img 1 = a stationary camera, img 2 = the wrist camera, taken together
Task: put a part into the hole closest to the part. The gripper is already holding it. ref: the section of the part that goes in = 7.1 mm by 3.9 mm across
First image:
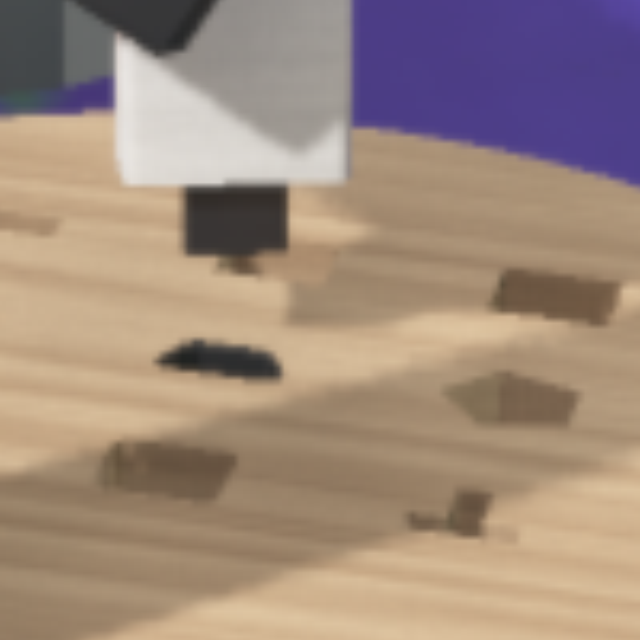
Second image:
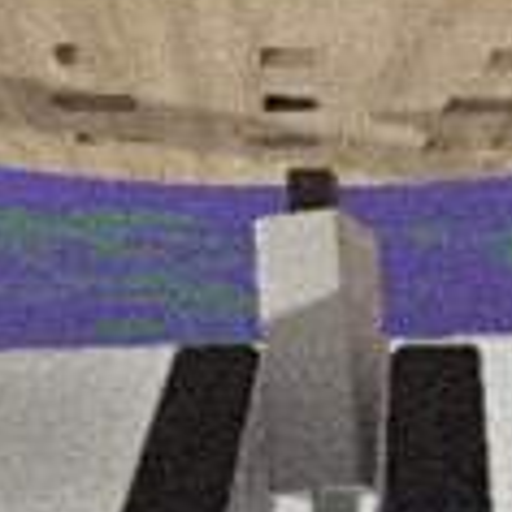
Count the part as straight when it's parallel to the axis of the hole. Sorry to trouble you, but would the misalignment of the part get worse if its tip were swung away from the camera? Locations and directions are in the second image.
Yes
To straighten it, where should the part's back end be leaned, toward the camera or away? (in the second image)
It should be leaned away from the camera.
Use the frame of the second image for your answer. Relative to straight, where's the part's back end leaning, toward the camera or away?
It's leaning toward the camera.
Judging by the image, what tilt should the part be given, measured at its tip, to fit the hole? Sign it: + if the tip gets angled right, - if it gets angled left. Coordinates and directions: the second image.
4°
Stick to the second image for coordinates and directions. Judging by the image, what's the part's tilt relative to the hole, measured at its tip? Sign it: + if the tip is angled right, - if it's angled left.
-4°
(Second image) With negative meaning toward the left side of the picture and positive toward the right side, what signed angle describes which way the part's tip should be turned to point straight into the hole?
+4°
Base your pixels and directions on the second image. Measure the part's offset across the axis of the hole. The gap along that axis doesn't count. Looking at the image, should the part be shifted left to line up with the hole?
Yes
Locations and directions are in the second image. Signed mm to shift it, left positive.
2.4 mm
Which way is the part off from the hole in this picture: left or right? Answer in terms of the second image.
right
